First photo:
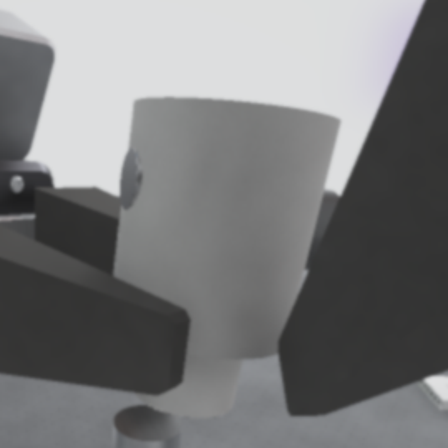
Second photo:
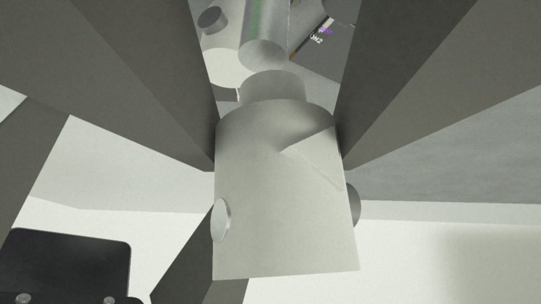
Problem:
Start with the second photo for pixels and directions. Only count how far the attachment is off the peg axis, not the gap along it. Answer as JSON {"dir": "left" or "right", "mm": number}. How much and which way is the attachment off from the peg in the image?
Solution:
{"dir": "right", "mm": 5}
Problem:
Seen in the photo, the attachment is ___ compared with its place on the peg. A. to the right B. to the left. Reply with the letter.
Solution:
A
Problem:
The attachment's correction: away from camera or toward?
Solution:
Toward the camera.
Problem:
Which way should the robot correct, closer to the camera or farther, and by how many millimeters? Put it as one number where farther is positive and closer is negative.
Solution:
-7 mm
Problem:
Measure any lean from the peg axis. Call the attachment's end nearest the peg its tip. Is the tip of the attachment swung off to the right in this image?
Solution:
No.
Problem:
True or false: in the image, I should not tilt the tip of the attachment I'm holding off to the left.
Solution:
True
